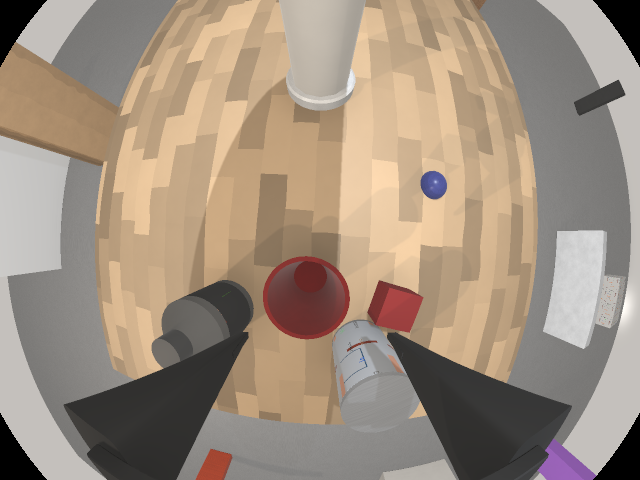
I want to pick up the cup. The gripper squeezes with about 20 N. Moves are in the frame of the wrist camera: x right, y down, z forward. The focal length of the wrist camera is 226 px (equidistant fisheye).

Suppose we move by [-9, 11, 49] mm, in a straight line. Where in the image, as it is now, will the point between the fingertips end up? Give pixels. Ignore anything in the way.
[308, 325]

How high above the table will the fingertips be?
81 mm

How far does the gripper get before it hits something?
All the way

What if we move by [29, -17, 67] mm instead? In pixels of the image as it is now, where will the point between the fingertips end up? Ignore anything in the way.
[350, 288]

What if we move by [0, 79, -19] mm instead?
[318, 442]

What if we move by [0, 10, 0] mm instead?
[317, 351]

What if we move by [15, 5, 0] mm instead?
[342, 344]
